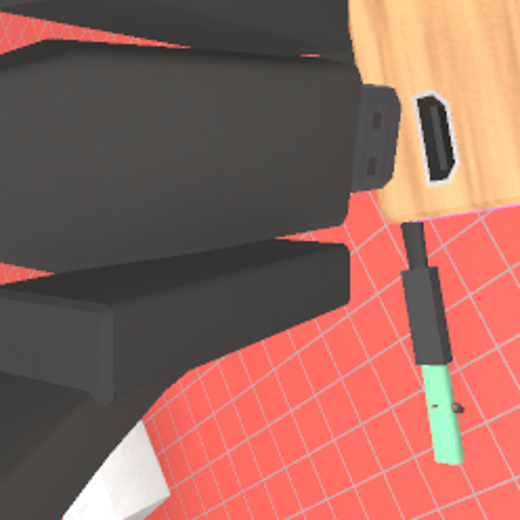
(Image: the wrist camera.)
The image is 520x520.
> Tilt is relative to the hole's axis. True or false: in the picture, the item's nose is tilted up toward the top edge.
True
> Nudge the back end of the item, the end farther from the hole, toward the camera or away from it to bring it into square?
Toward the camera
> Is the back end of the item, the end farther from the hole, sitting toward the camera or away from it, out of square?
Away from it
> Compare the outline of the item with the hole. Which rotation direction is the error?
Clockwise
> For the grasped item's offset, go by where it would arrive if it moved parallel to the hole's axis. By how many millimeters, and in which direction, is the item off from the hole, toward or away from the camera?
3.0 mm toward the camera
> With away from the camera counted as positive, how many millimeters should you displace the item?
3.0 mm
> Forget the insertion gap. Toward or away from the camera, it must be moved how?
Away from the camera
